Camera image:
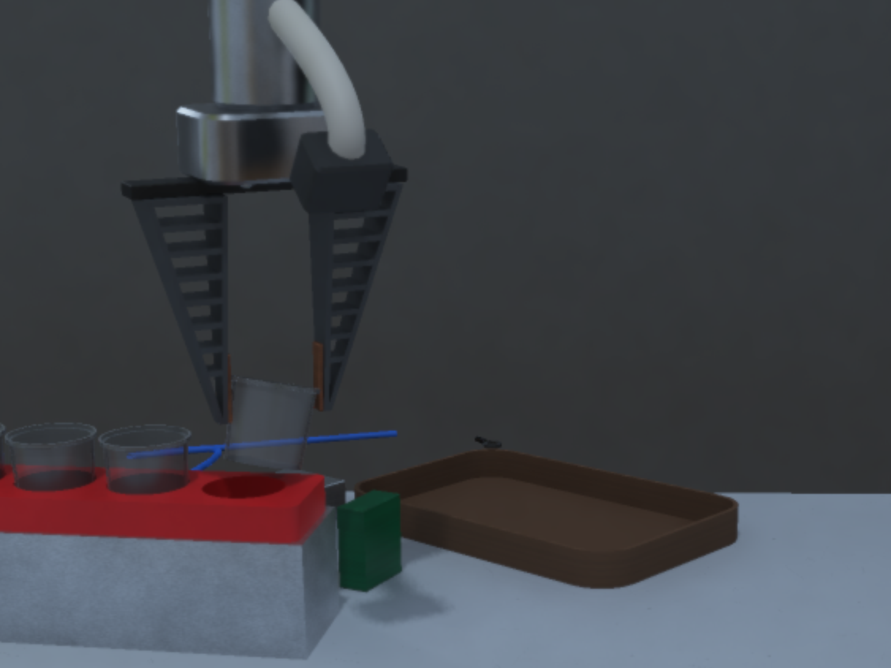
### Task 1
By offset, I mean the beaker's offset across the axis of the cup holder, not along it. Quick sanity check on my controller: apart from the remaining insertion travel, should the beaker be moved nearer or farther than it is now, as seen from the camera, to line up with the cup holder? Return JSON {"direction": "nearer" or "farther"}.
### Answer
{"direction": "nearer"}
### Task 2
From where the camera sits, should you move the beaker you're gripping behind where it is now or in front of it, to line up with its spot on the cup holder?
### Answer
In front
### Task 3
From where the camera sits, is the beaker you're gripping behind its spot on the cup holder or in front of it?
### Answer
Behind
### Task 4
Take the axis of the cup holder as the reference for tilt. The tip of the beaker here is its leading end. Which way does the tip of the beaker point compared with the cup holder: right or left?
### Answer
Left
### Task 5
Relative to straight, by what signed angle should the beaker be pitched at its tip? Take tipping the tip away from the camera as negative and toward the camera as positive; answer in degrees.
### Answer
-10°
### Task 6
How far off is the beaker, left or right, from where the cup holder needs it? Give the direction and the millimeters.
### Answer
9 mm right
